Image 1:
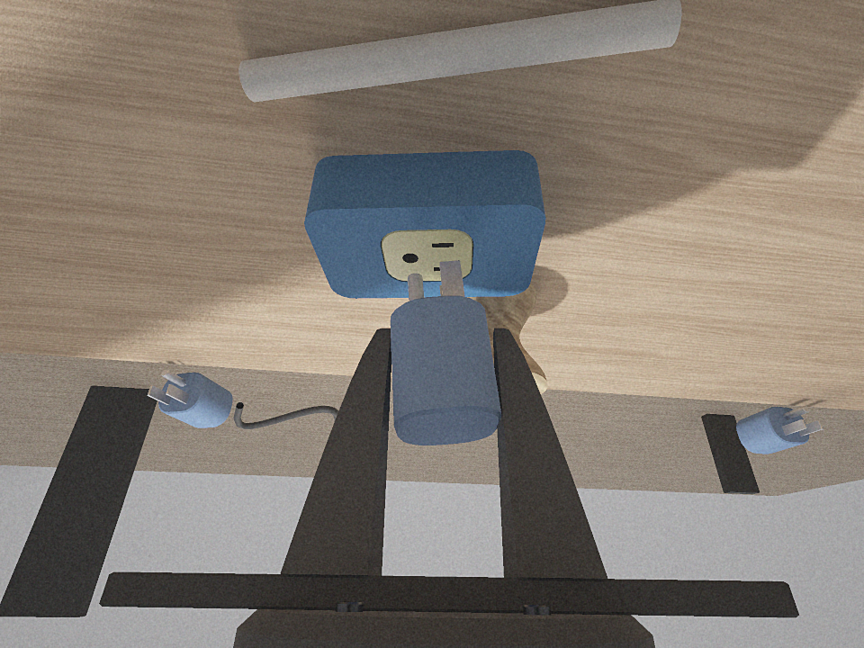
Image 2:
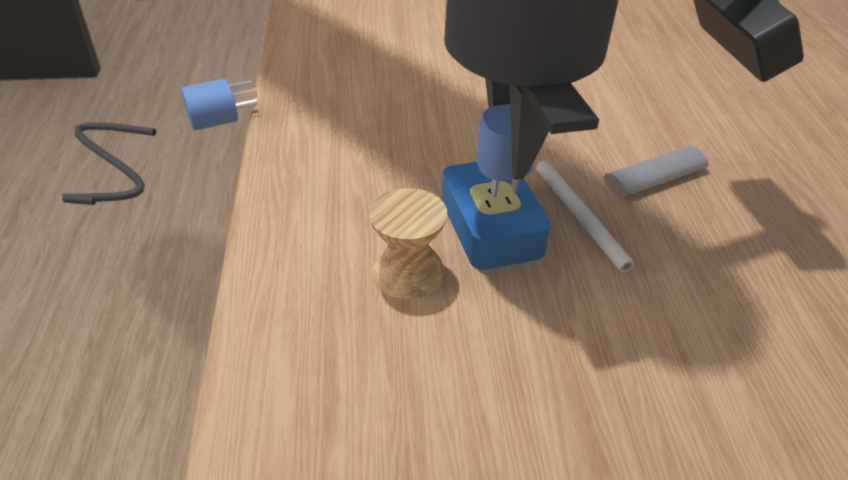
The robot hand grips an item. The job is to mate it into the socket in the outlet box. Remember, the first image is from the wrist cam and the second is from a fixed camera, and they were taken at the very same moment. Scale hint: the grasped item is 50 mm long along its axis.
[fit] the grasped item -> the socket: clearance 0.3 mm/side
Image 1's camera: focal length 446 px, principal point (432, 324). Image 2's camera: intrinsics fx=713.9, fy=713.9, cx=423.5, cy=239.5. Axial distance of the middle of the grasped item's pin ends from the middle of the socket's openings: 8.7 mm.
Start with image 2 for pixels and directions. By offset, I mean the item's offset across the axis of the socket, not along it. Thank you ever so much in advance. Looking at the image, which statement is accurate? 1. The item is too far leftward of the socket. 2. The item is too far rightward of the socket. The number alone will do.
2
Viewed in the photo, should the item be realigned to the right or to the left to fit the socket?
Left
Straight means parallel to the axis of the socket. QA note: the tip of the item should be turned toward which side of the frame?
Right
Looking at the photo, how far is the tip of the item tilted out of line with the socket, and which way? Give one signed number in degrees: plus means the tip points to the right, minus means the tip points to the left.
-2°
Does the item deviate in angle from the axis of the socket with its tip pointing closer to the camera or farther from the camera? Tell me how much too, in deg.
5° farther
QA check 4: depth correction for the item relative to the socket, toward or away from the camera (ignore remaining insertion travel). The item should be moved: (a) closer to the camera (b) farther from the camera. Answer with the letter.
b
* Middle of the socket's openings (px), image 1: (427, 257)
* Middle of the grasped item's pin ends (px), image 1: (433, 275)
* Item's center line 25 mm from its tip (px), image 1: (439, 344)
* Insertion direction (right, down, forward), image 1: [0.01, -0.87, 0.50]
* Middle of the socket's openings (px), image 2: (495, 196)
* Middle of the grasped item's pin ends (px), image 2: (501, 186)
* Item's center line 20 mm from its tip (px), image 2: (504, 161)
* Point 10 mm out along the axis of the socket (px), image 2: (496, 183)
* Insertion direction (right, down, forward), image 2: [-0.01, 0.74, 0.68]
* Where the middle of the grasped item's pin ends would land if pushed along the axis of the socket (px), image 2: (499, 198)
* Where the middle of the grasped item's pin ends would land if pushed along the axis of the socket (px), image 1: (433, 253)
